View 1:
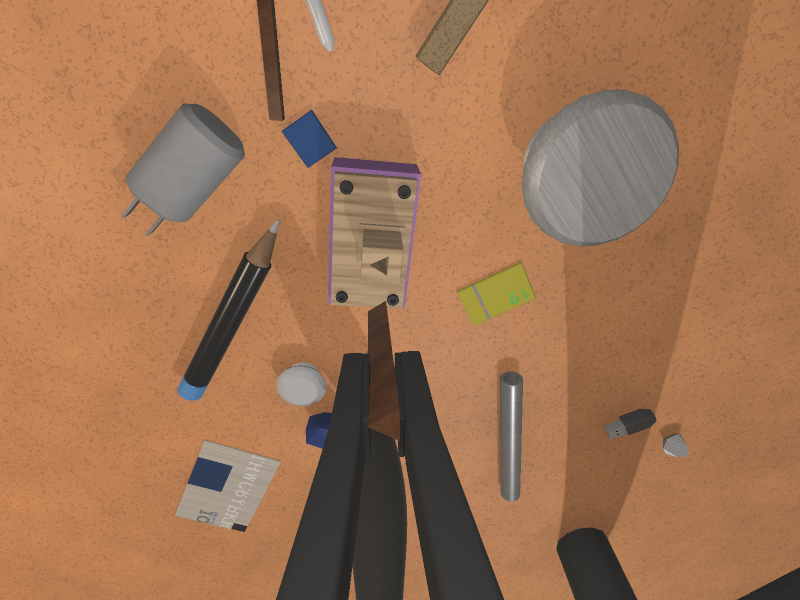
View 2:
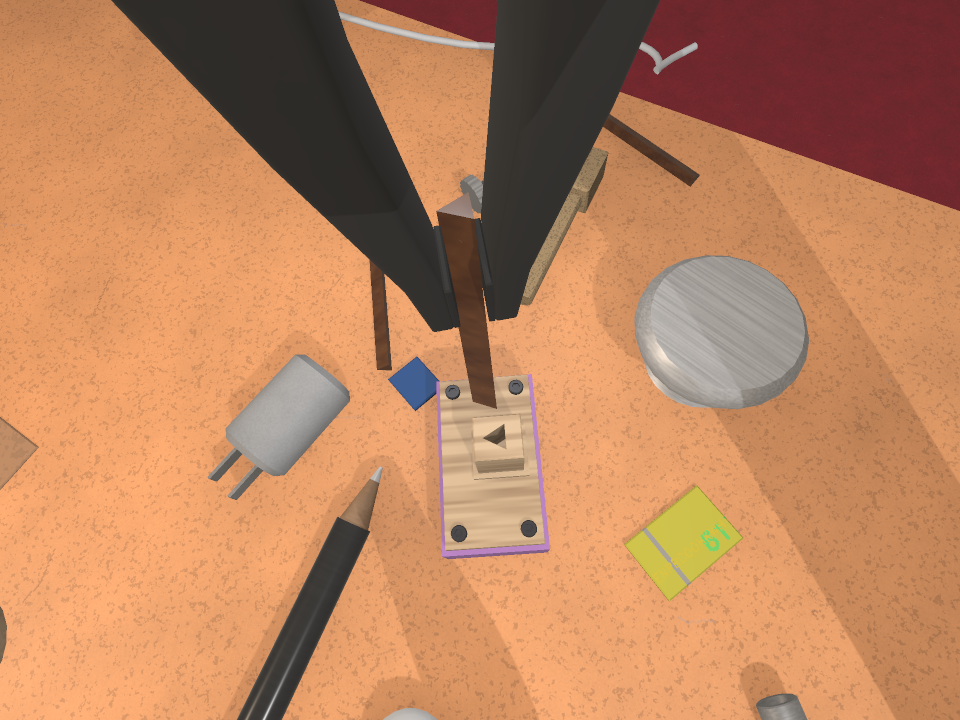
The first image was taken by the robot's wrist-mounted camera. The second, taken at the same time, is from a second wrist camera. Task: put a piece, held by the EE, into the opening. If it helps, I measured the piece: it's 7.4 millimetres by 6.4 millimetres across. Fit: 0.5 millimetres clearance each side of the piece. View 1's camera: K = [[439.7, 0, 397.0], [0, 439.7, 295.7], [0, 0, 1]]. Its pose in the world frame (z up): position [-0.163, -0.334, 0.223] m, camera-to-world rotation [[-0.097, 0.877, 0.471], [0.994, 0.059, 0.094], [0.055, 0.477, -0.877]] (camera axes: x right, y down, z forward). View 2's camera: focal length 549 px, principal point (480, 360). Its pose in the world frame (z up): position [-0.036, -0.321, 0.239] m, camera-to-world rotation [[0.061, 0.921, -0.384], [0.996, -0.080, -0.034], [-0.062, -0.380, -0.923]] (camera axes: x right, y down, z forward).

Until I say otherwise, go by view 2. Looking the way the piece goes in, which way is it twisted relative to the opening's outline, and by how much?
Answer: Counterclockwise, 6°
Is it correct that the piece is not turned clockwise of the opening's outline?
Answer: Yes
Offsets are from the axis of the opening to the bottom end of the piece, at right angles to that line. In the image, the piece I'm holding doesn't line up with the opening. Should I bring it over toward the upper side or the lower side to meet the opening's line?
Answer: lower
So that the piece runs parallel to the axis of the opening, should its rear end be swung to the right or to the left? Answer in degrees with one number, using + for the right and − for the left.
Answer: 1
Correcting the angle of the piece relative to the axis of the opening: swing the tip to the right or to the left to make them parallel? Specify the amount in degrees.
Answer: 1 degree left
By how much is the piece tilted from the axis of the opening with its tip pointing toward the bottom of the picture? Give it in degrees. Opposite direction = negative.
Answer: 11
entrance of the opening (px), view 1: (381, 265)
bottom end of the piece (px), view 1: (380, 310)
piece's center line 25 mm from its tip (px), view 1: (382, 338)
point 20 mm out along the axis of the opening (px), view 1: (383, 287)
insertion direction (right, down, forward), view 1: [-0.05, -0.48, 0.88]
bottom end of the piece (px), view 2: (487, 399)
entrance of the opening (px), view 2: (497, 436)
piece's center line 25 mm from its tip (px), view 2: (480, 349)
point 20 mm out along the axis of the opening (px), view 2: (495, 421)
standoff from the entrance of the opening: 40.0 mm
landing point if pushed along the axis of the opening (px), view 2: (493, 434)
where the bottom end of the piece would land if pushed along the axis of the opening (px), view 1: (378, 263)
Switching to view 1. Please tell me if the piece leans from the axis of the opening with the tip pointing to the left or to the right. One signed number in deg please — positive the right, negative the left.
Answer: -1
